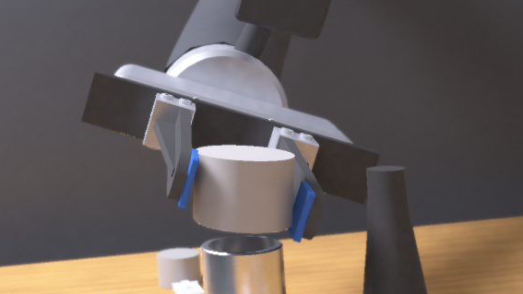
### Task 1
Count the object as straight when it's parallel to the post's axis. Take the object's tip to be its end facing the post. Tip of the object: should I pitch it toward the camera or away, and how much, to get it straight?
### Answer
Toward, 2°
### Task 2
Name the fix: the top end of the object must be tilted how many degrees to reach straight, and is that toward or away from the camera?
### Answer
2 degrees away from the camera
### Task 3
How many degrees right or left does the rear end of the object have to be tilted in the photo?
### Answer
6° left.
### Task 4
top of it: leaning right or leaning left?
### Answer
right
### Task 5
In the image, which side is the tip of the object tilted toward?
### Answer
Left
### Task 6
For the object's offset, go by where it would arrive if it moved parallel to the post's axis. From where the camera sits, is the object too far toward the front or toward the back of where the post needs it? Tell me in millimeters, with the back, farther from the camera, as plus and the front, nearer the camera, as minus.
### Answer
-2.4 mm
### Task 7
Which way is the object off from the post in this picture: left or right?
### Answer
right
